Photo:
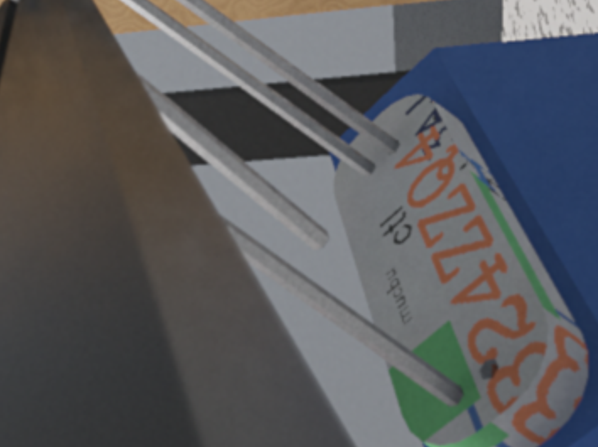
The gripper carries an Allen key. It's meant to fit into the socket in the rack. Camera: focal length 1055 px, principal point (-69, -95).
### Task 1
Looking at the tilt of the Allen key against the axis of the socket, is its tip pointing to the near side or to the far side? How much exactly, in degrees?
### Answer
0 degrees
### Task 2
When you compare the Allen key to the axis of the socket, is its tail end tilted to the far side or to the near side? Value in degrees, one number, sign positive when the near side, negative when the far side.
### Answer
0
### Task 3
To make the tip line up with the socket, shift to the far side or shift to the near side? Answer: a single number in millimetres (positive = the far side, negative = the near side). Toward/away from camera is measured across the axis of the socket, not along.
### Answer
2.9
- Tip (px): (321, 241)
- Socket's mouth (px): (488, 369)
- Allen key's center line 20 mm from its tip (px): (217, 154)
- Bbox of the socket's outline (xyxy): [479, 358, 498, 379]
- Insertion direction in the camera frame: [0.81, 0.59, 0.04]
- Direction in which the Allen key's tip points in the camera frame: [0.77, 0.64, 0.05]
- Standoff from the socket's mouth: 33.4 mm
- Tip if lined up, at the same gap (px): (309, 240)
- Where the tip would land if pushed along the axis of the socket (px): (503, 372)
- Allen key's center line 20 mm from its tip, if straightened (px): (211, 161)
